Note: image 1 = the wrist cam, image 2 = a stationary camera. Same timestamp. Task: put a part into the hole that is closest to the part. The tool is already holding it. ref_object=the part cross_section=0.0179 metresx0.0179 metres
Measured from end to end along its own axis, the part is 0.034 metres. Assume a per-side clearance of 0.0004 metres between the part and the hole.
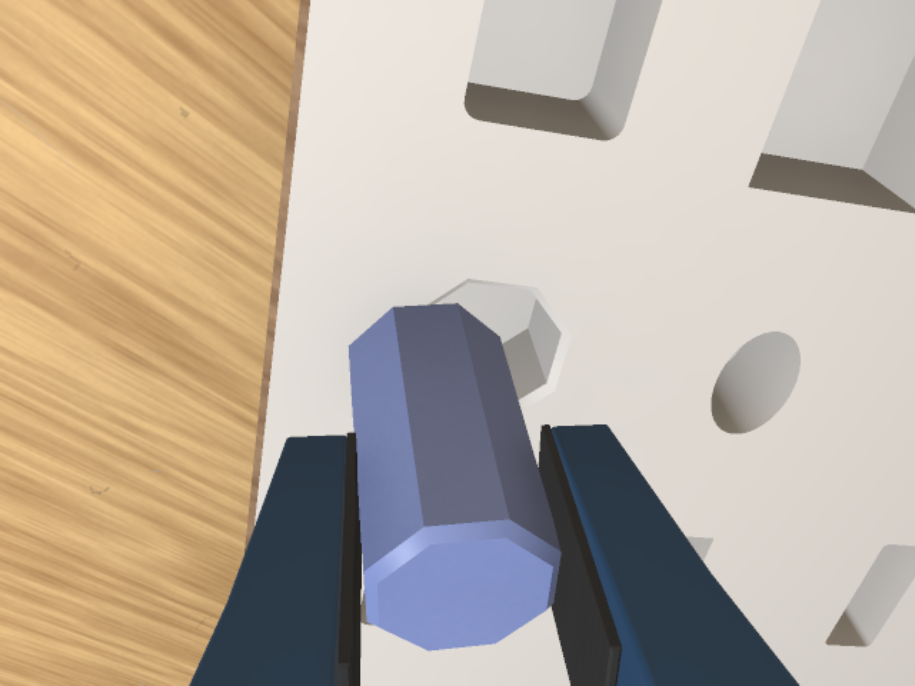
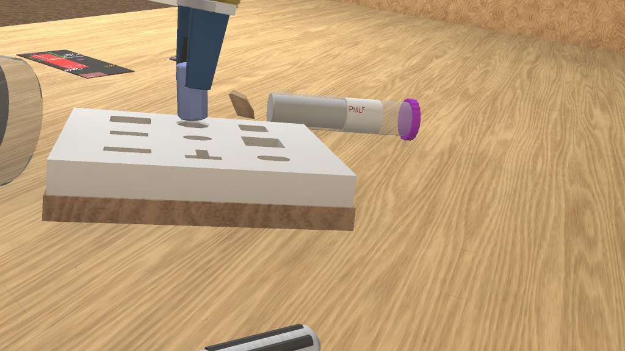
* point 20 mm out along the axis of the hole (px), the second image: (195, 92)
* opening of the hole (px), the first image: (484, 355)
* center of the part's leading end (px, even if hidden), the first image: (423, 360)
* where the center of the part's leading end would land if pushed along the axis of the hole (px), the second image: (192, 121)
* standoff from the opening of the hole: 2.6 mm
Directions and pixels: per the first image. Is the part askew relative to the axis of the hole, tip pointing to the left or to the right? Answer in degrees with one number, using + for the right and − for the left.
-1
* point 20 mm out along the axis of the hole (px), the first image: (510, 457)
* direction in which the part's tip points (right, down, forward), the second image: [-0.04, 0.94, 0.33]
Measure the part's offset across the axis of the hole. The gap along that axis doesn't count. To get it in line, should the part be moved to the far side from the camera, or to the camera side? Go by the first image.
To the far side from the camera, 2.8 mm.
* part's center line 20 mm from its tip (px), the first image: (444, 481)
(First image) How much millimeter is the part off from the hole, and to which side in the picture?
7.4 mm to the left
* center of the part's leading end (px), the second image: (192, 117)
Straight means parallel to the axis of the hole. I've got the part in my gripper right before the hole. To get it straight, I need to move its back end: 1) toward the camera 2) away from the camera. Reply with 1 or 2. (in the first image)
1
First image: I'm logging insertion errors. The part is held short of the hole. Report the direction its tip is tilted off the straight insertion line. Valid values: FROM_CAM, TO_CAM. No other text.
TO_CAM
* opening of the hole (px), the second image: (193, 124)
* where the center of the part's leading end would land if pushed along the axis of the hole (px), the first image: (422, 348)
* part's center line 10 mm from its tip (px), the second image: (192, 102)
